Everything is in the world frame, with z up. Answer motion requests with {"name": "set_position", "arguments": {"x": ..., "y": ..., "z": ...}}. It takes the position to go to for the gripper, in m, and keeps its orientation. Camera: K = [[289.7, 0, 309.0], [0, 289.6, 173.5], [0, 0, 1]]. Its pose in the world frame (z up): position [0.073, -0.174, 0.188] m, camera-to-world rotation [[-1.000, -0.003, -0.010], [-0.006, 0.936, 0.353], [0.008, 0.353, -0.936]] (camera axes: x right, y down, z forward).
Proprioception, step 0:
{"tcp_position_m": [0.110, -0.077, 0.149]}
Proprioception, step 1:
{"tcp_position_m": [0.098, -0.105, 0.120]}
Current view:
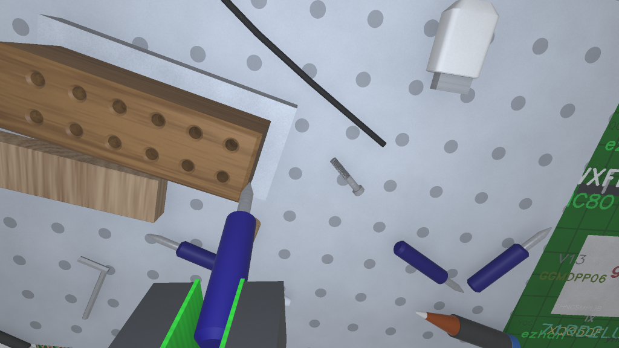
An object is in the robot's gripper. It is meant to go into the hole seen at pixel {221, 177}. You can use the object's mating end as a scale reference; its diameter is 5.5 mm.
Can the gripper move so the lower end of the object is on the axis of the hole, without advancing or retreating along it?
{"name": "set_position", "arguments": {"x": 0.114, "y": -0.104, "z": 0.120}}
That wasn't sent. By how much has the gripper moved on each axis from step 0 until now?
[-0.012, -0.028, -0.029]
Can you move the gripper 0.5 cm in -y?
{"name": "set_position", "arguments": {"x": 0.098, "y": -0.110, "z": 0.120}}
